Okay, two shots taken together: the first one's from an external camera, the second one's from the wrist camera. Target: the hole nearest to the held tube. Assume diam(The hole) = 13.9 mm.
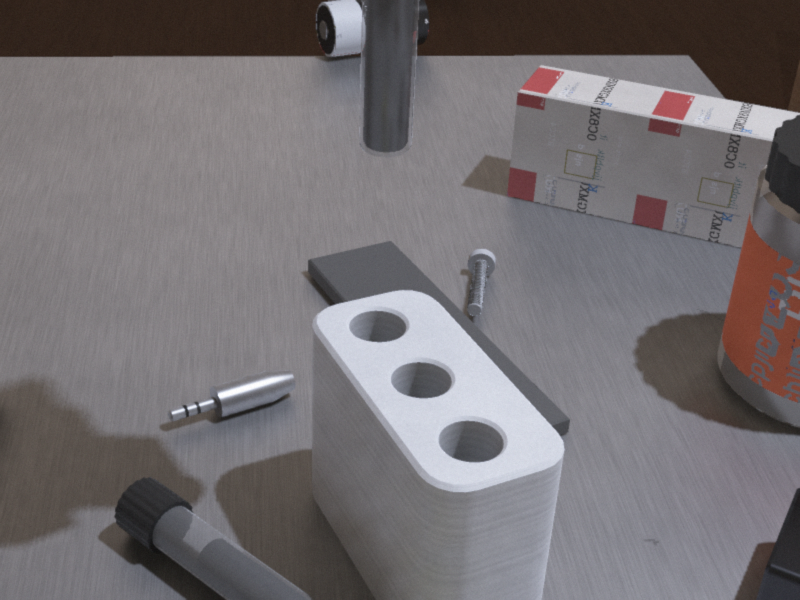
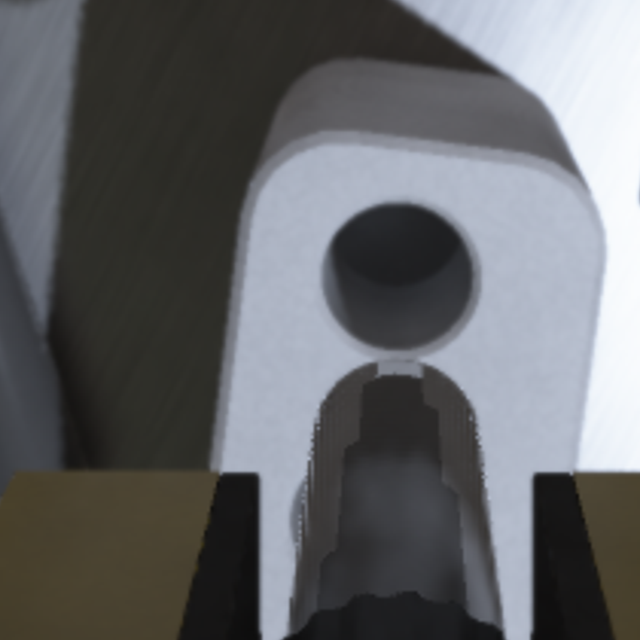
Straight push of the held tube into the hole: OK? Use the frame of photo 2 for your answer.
Yes. It's lined up and straight, so slide it straight in.
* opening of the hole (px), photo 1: [377, 323]
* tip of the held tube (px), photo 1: [385, 146]
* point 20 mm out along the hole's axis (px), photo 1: [380, 252]
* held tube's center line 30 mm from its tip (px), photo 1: [390, 13]
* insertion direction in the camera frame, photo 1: [-0.04, 0.84, 0.54]
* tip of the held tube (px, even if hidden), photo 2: [396, 436]
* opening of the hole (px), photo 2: [397, 278]
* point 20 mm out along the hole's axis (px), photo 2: [397, 333]
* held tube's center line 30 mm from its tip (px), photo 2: [395, 594]
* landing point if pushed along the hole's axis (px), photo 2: [396, 283]
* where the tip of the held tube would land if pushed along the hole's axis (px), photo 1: [378, 324]
